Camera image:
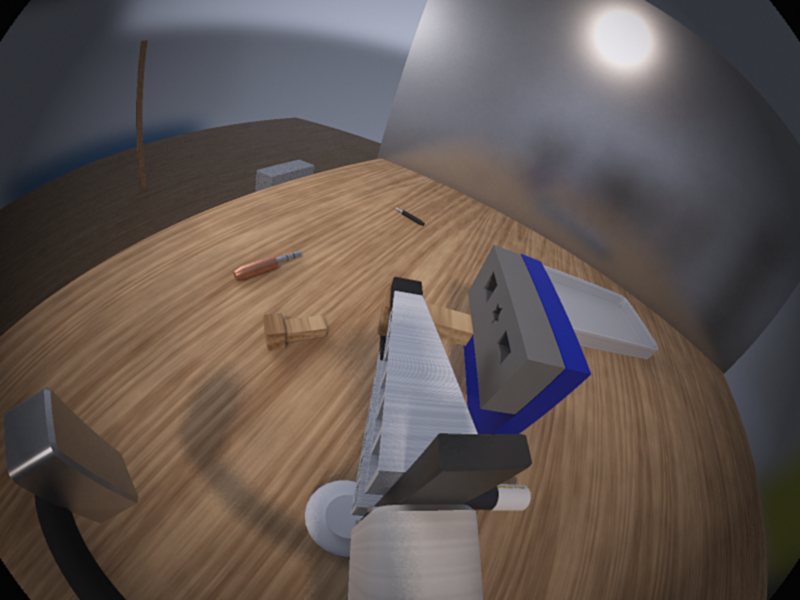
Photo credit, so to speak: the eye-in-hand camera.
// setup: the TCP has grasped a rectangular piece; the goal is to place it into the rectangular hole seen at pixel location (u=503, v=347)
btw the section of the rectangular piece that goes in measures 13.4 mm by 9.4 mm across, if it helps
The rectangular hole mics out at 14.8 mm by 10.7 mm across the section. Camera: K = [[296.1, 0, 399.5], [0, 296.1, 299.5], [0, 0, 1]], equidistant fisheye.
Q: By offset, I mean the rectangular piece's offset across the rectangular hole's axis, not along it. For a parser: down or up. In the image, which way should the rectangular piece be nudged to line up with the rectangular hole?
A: down
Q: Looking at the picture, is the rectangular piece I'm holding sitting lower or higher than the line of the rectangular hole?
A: higher
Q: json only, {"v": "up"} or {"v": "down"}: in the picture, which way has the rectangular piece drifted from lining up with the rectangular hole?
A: {"v": "up"}
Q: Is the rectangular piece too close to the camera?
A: No.
